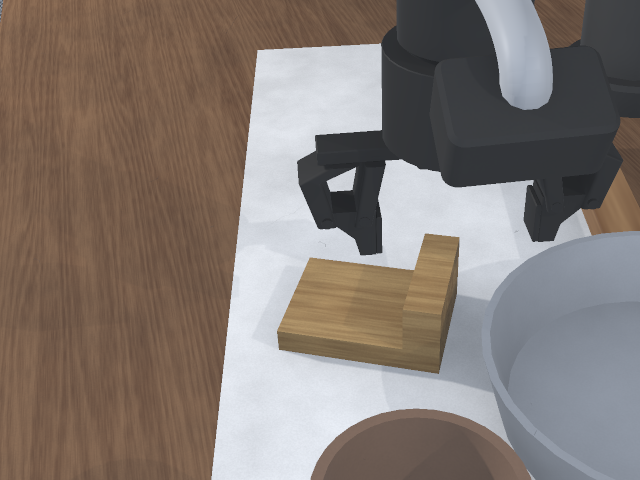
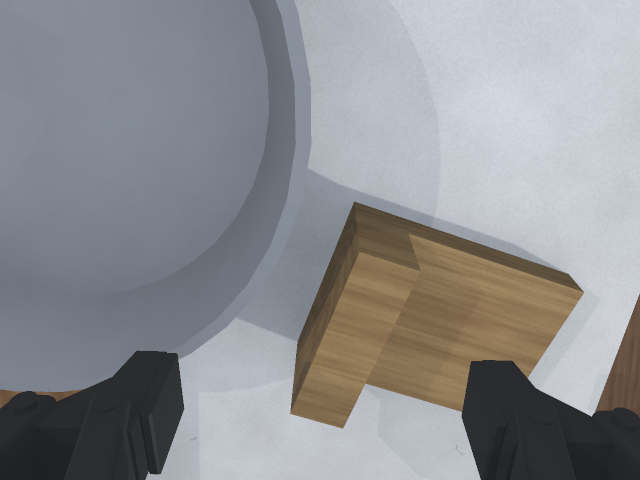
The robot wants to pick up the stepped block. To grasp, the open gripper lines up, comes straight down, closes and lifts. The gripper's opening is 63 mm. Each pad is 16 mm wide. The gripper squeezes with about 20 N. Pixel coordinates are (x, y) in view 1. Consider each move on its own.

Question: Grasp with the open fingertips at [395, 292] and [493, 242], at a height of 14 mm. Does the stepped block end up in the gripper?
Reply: No.

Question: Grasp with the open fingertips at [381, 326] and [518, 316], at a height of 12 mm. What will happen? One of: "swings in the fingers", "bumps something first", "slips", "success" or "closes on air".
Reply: bumps something first
